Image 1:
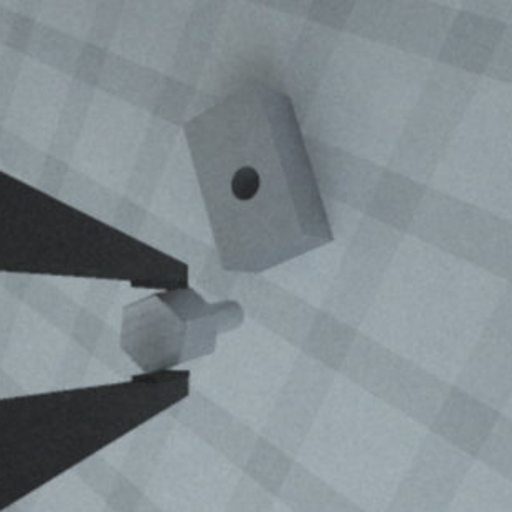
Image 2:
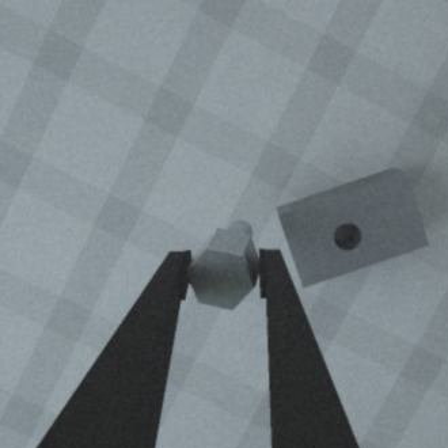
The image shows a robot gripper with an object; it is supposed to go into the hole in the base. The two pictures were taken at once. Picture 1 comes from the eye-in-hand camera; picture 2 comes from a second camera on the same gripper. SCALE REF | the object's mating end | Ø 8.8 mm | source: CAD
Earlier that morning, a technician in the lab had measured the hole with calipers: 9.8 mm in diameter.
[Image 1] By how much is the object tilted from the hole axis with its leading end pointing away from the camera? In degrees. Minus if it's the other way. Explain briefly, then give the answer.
Leading end at (230, 315)
30 mm back along its center line: (175, 328)
If it were straight, that would be at (161, 315)
The difference has a component of 14.4 px closer to the camera
At about 3.23 px/mm, that's 14.4 / 3.23 = 4.5 mm
Its rear end leans asin(4.5 / 30) = 9° that way, so its leading end points farther from the camera
So: 9
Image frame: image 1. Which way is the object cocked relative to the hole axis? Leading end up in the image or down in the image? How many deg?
Up, 5°
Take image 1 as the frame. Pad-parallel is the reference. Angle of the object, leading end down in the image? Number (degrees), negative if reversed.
-6
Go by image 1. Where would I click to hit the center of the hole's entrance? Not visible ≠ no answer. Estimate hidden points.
(245, 183)
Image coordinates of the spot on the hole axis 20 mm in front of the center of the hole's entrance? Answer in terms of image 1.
(203, 171)
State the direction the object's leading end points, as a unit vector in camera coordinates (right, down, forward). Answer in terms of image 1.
[0.46, -0.11, 0.88]
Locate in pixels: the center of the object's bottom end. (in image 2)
(240, 232)
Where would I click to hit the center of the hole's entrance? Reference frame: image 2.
(347, 236)
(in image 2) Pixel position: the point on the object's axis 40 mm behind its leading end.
(220, 278)
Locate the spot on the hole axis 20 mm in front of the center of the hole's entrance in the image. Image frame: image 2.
(357, 249)
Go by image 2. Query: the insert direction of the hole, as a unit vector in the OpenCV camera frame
[-0.03, -0.14, 0.99]
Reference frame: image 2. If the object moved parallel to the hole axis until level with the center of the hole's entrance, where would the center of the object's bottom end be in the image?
(240, 230)
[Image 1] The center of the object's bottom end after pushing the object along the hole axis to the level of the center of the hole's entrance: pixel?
(237, 315)
